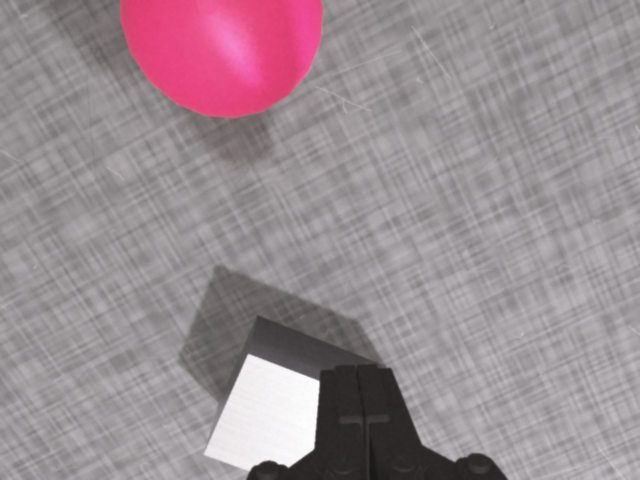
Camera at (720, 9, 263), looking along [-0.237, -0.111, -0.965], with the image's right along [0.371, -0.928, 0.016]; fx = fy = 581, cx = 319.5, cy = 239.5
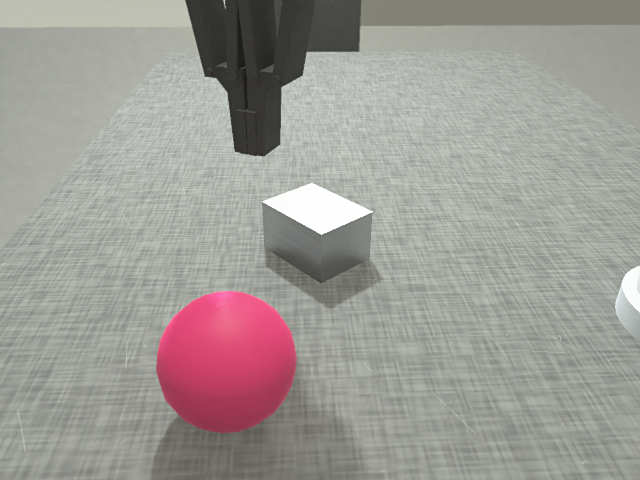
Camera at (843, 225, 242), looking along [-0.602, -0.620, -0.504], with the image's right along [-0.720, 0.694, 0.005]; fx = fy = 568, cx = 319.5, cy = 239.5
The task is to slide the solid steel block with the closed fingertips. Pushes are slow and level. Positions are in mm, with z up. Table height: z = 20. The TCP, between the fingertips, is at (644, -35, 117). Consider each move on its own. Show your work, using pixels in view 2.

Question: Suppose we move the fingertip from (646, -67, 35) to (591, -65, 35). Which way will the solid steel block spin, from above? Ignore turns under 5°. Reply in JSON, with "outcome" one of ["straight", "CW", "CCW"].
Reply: Center of mass: (316, 230)
Path: (232, 245) to (292, 221)
Looking along the push, its line passes 28 mm left of the center of mass.
Pushing on the left turns it clockwise.
Answer: {"outcome": "CW"}

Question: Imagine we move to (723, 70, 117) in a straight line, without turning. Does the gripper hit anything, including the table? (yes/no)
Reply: Path of the gripper's tip: (257, 147) to (265, 265)
Height above the table: 97 mm to 97 mm
Nothing is in the way.
Answer: no

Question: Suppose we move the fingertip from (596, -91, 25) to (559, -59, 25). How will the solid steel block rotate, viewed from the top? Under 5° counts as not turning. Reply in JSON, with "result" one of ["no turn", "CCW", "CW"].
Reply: Center of mass: (316, 230)
Path: (266, 223) to (326, 221)
Looking along the push, its line passes 39 mm left of the center of mass.
Pushing on the left turns it clockwise.
Answer: {"result": "CW"}

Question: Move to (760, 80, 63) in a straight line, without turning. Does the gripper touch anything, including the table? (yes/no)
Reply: Path of the gripper's tip: (257, 147) to (216, 420)
Height above the table: 97 mm to 43 mm
After 102 mm, a finger hits the ball at (230, 297).
Answer: yes

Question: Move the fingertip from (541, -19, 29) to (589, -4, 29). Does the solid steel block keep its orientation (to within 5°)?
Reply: Center of mass: (316, 230)
Path: (380, 227) to (351, 257)
Looking along the push, its line passes 32 mm left of the center of mass.
Pushing on the left turns it clockwise.
Answer: No

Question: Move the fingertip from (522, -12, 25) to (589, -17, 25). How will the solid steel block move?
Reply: Center of mass: (316, 230)
Path: (402, 227) to (338, 256)
Looking along the push, its line passes 19 mm left of the center of mass.
Pushing on the left turns it clockwise.
Answer: It slides, and turns clockwise by about 35° (seen from above).
